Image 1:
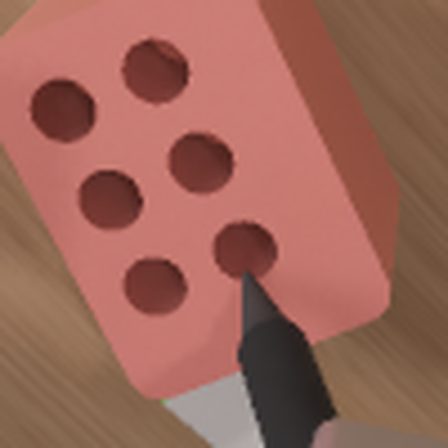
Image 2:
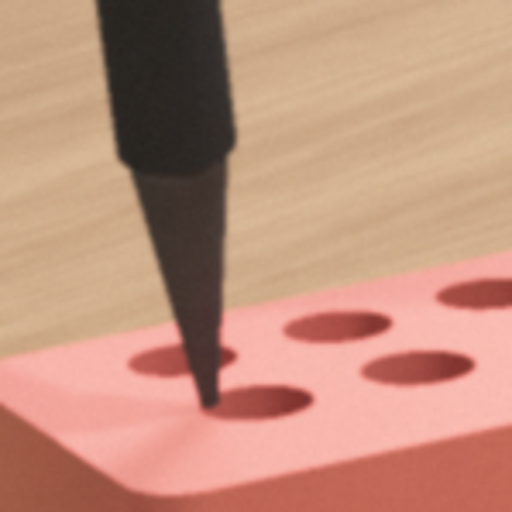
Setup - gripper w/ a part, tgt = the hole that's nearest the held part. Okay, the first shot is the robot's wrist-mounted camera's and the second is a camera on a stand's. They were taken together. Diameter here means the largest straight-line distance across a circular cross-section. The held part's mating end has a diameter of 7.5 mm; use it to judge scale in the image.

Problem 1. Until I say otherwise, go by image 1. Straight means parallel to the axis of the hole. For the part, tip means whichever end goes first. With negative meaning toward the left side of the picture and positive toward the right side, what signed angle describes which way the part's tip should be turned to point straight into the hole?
+15°
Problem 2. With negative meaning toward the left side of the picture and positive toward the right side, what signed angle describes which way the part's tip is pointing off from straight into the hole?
-15°
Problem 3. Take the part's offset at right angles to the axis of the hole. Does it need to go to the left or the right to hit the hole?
left
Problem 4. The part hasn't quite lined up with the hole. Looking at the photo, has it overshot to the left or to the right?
It has overshot to the right.
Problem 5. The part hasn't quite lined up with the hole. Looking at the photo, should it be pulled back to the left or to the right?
It should be pulled back to the left.
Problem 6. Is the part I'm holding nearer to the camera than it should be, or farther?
It's farther than it should be.
